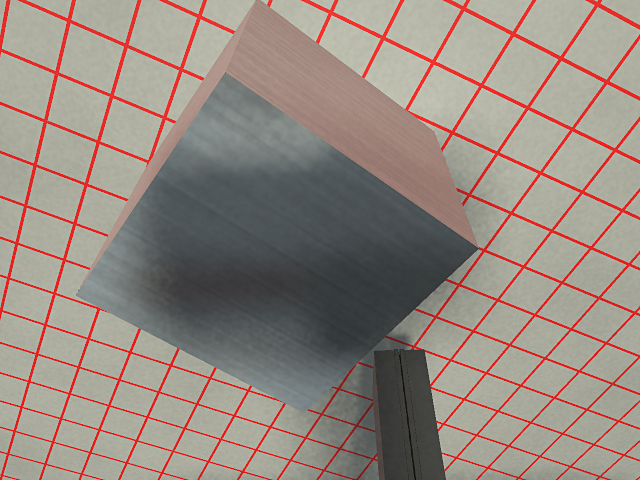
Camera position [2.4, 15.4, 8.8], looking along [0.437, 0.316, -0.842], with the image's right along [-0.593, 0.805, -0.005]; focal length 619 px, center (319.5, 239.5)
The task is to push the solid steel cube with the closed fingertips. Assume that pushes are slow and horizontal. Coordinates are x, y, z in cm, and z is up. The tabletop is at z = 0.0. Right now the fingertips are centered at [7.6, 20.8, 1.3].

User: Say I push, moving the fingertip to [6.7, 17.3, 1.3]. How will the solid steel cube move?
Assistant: It slides, and turns clockwise by about 30° (seen from above).
